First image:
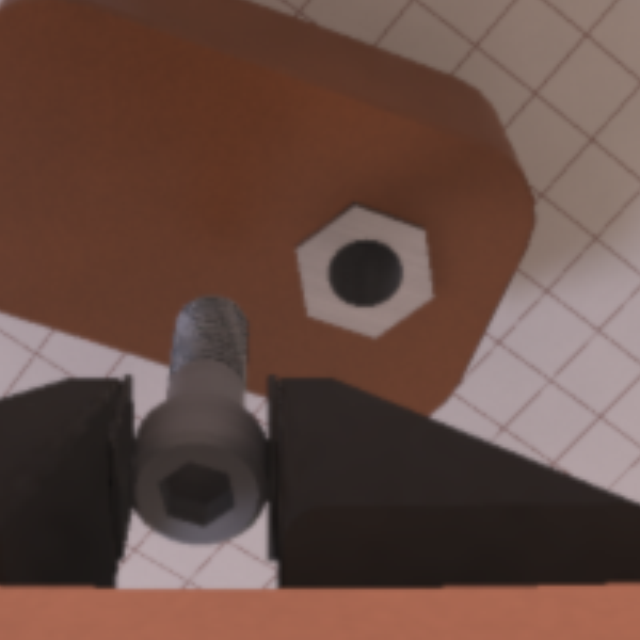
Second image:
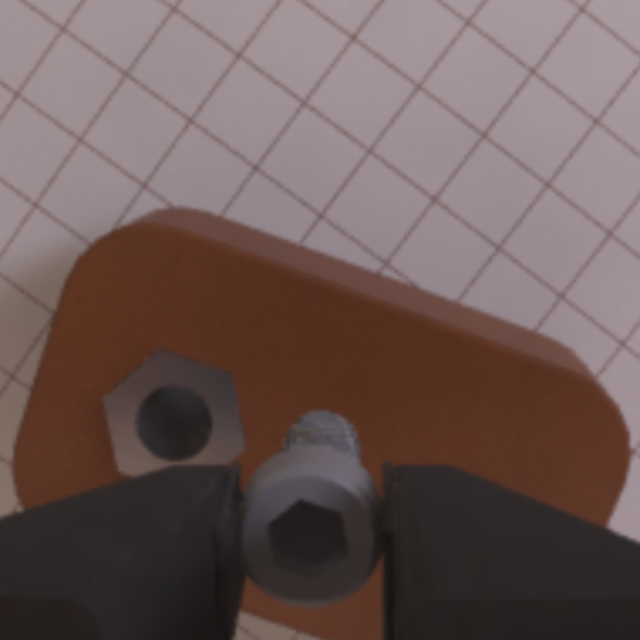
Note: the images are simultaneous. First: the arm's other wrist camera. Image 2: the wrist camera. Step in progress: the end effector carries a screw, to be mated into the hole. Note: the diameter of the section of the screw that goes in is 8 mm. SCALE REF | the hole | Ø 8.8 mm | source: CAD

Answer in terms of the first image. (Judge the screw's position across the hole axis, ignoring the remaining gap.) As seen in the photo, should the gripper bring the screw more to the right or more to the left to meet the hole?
It should bring it more to the right.
